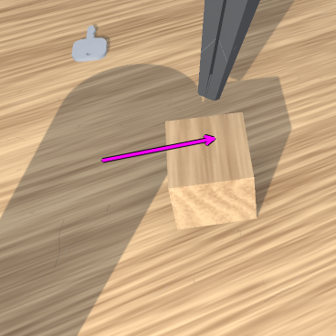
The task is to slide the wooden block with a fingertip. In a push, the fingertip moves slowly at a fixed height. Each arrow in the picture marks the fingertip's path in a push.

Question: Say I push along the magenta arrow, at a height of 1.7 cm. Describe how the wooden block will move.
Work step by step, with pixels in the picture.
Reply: The push goes from (103, 160) to (213, 138).
In the picture, it goes mostly right.
The center of mass is at (210, 169).
The push's line passes above the center of mass.
Pushing right, above the center of mass, turns it clockwise.
Answer: It slides, and turns clockwise by about 45° (seen from above).
